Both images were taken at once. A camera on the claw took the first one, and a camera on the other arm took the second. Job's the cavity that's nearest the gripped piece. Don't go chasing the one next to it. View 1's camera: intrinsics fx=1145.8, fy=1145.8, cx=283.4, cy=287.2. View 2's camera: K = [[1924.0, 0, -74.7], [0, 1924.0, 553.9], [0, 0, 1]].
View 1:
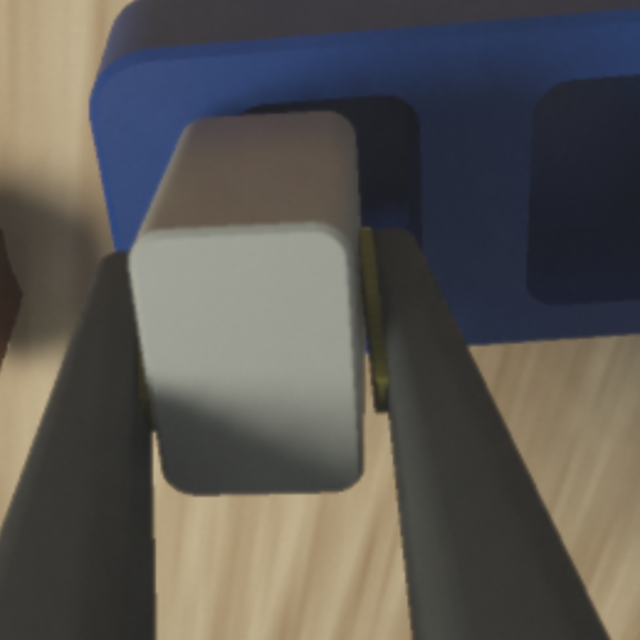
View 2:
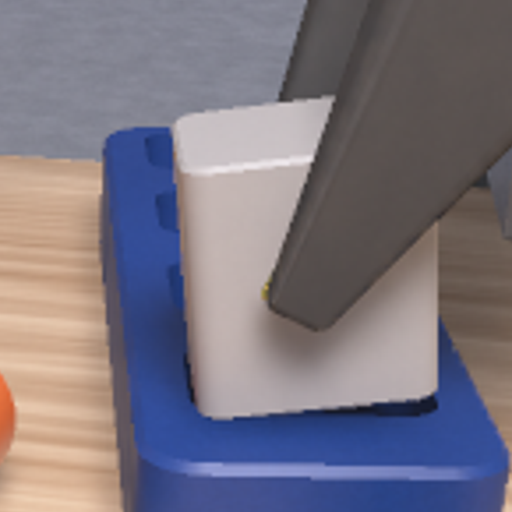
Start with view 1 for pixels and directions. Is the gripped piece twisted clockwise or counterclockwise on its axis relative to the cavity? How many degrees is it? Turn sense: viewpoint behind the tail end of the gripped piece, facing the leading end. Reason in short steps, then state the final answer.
Across its leading end, its midline runs from [196, 234] to [355, 227]
Matched to the cavity, that would run from [196, 234] to [355, 227]
So it's rolled about 0°
Final answer: 0°

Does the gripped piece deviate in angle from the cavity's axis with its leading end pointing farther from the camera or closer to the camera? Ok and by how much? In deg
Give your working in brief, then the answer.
Leading end at [275, 230]
30 mm back along its center line: [252, 362]
If it were straight, that would be at [276, 395]
The difference has a component of 32.5 px closer to the camera
At about 8.39 px/mm, that's 32.5 / 8.39 = 3.9 mm
Its tail end leans asin(3.9 / 30) = 7° that way, so its leading end points farther from the camera
Final answer: farther, 7°

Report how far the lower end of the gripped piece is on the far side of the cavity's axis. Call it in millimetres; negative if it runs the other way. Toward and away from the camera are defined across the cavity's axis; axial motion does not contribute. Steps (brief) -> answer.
View 1: leading end at [275, 230], cavity at [330, 217]
View 2: leading end at [310, 376], cavity at [307, 380]
Let g be the gap along the axis, d the offset away from view 1's camera, and s the offset to the right in view 1
s ≈ -6.5 mm
In view 1 it looks 1.0 mm out along the axis: 0.51 g + 0.86 d + 0.04 s = 1.0
In view 2 it looks 0.5 mm out along the axis: 0.93 g + 0.05 d + 0.38 s = 0.5
Solving: g = 3.2 mm, d = -0.4 mm
Final answer: -0.4
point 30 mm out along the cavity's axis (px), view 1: [343, 375]
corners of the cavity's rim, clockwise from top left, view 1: [225, 107], [419, 91], [423, 315], [251, 327]
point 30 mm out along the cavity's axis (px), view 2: [328, 147]
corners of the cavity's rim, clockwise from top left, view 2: [180, 346], [413, 350], [444, 416], [192, 412]
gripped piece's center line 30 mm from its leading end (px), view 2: [300, 142]
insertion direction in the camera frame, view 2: [0.01, 0.88, 0.47]
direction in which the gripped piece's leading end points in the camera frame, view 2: [0.14, 0.85, 0.51]
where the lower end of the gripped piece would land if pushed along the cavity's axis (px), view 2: [307, 400]
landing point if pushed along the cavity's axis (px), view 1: [275, 216]

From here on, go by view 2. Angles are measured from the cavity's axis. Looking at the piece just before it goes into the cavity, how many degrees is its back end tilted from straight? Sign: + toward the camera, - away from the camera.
+5°

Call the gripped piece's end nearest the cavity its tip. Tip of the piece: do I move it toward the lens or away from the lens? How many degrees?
Toward the lens, 5°
